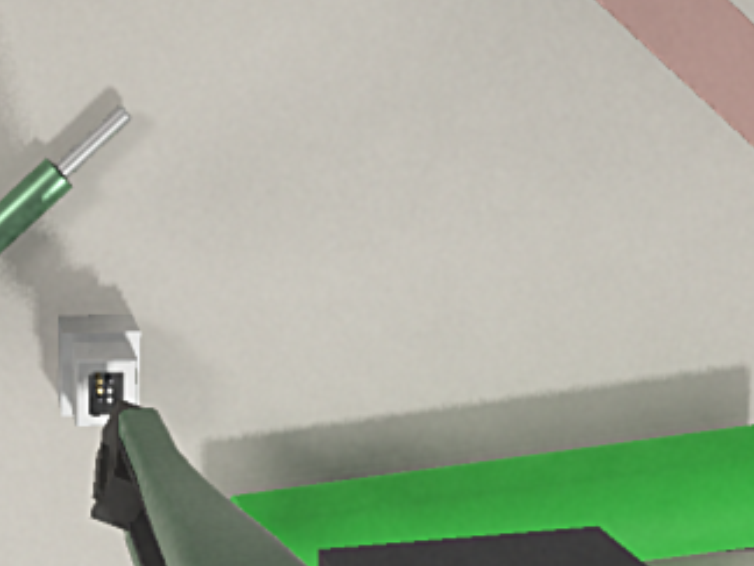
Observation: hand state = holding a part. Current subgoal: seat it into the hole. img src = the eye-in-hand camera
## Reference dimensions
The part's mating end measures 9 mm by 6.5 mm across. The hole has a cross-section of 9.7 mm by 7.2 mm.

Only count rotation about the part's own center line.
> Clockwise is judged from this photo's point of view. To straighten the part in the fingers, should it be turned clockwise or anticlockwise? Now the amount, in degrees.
Anticlockwise, 25.8°
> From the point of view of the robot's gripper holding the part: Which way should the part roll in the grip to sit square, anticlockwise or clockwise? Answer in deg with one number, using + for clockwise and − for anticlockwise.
-25.8
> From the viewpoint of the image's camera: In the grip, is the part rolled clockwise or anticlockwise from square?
Clockwise
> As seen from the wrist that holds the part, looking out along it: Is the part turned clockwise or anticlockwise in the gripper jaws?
Clockwise
